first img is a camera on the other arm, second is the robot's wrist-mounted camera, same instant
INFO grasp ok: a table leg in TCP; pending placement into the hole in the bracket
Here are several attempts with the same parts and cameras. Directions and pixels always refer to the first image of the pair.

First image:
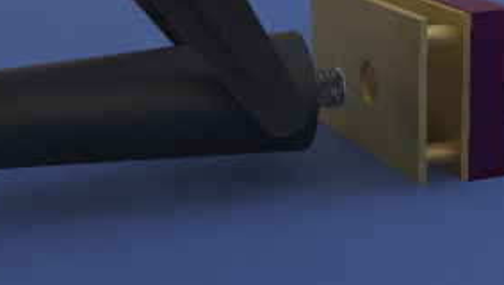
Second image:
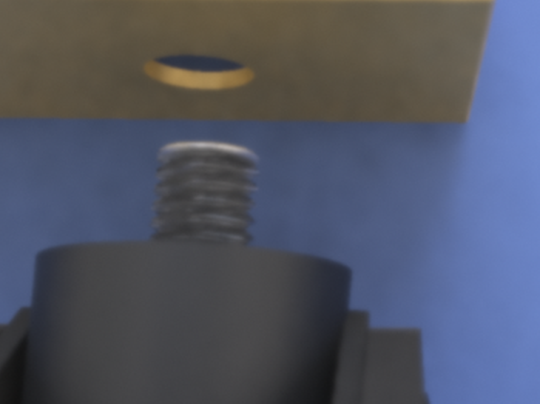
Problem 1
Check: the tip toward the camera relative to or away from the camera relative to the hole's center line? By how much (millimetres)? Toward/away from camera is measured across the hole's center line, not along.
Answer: toward, 2 mm
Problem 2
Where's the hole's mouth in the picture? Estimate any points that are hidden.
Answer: (368, 82)
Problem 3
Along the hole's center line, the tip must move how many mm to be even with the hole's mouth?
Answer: 8 mm

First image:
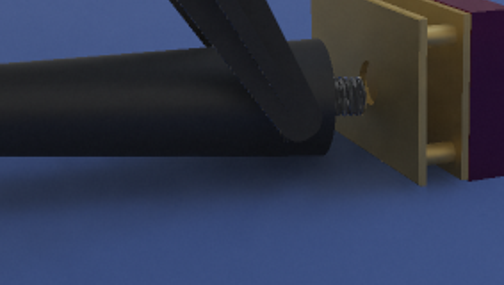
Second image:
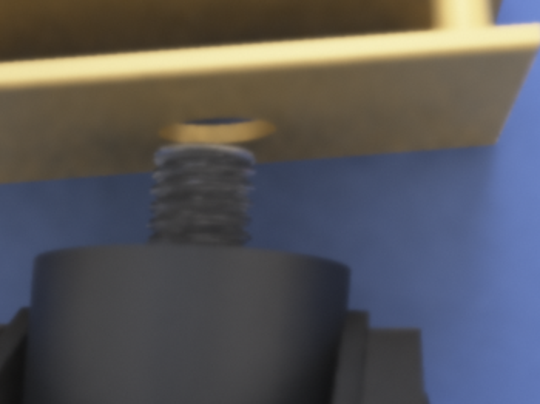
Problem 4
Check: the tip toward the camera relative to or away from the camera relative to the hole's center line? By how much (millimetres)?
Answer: away, 3 mm
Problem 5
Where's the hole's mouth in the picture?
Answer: (368, 82)
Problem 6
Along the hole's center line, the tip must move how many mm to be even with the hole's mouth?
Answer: 1 mm

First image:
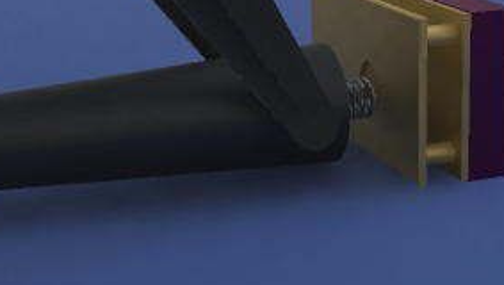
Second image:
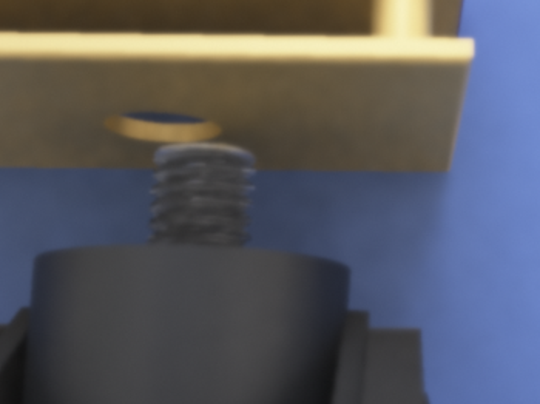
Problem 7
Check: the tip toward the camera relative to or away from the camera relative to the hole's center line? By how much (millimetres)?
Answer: toward, 3 mm
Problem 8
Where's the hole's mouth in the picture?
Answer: (368, 82)
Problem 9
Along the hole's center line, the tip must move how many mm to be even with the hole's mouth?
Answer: 2 mm

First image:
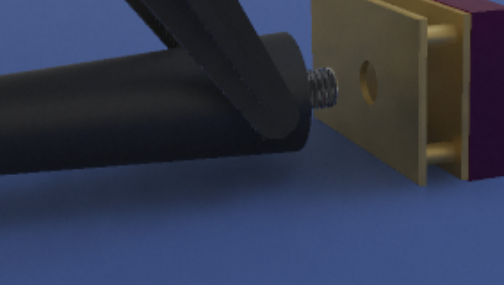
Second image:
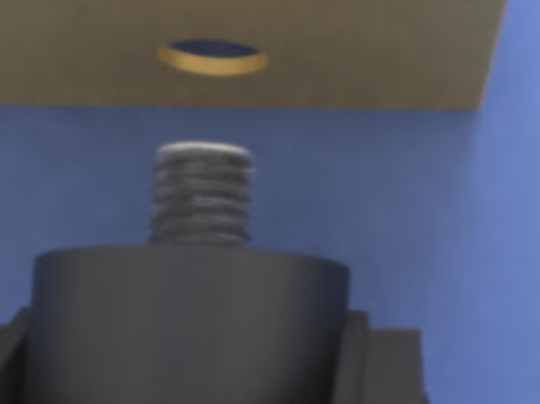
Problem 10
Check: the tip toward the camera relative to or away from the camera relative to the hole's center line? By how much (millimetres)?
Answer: 0 mm
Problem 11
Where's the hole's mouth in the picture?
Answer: (368, 82)
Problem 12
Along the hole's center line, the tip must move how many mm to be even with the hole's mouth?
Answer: 10 mm

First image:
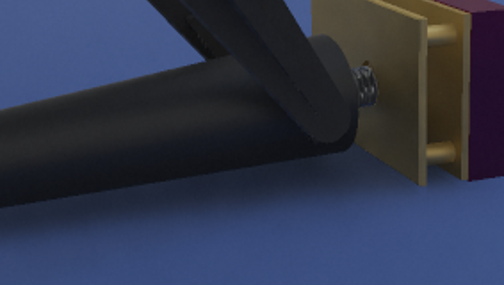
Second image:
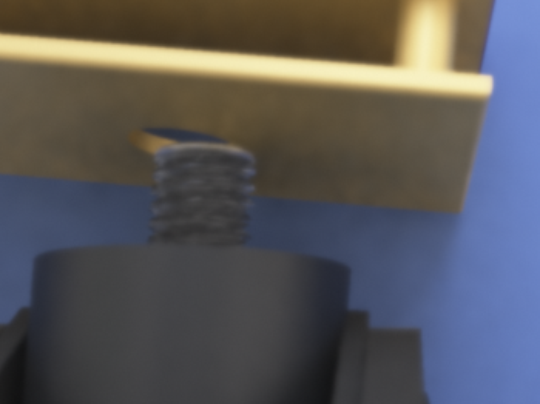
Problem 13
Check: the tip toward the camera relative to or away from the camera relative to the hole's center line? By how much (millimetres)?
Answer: toward, 2 mm
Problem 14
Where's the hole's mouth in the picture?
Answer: (368, 82)
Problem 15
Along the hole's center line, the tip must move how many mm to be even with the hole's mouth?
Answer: 1 mm
